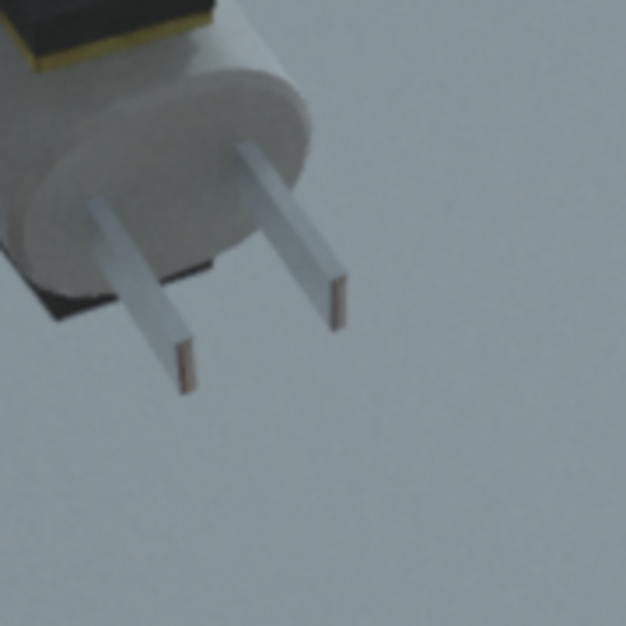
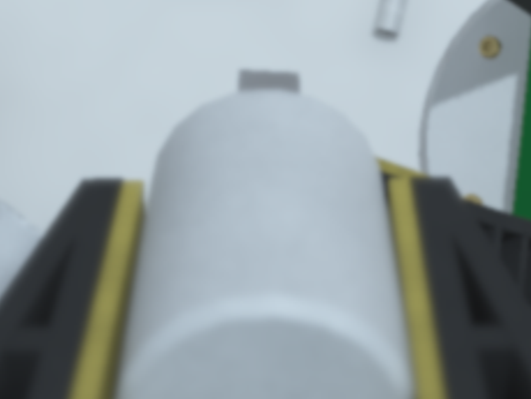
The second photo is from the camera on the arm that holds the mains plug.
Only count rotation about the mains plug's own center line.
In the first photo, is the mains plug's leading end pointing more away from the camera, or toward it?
toward

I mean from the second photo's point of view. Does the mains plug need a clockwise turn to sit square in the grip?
no

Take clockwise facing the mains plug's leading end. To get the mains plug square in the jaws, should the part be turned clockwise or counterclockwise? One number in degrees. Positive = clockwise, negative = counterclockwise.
4

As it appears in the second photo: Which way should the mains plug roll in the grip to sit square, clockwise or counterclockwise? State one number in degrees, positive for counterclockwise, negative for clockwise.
4

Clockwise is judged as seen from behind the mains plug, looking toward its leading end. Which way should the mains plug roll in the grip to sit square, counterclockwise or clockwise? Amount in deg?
4° counterclockwise
